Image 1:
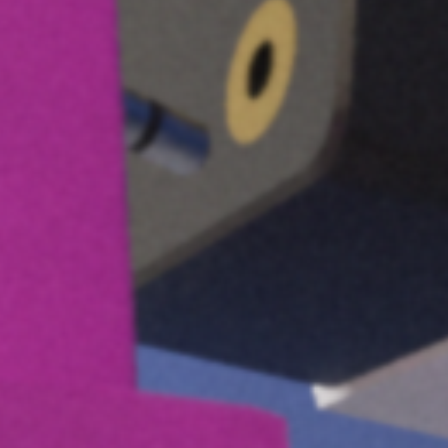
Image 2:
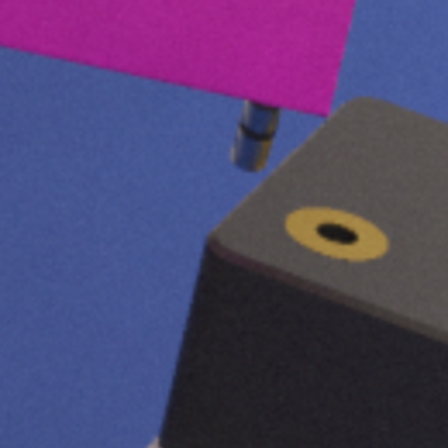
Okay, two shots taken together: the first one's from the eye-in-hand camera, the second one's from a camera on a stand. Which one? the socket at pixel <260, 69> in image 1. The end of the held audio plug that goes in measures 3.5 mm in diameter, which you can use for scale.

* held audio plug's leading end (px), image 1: x=199, y=152
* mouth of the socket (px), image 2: x=337, y=233
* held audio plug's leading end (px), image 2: x=247, y=163
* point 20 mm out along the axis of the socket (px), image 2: x=387, y=45
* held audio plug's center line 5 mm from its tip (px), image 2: x=259, y=122
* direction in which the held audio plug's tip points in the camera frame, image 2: [-0.30, 0.73, 0.62]
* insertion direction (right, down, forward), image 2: [-0.27, 0.86, 0.44]
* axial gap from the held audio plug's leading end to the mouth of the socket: 5.9 mm
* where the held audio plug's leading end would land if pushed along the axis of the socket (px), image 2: x=233, y=219
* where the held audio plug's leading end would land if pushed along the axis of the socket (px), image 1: x=283, y=174
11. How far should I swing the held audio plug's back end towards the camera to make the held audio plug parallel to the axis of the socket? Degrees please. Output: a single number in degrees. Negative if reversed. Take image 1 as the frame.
-9
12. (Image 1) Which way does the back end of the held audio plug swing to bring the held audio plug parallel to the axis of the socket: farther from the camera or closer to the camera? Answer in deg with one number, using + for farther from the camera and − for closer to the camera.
9
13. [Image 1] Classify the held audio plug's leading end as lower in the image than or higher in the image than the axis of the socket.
lower
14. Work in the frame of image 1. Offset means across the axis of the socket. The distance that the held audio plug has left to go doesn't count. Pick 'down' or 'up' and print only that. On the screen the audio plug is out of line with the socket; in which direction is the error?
down
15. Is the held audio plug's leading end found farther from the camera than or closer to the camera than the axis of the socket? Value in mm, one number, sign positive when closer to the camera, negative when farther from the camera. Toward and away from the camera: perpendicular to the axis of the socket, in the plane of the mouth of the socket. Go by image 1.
8.0
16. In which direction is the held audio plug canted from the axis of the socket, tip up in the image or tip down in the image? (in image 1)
down
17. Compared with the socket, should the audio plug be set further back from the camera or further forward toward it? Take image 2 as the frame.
Further back
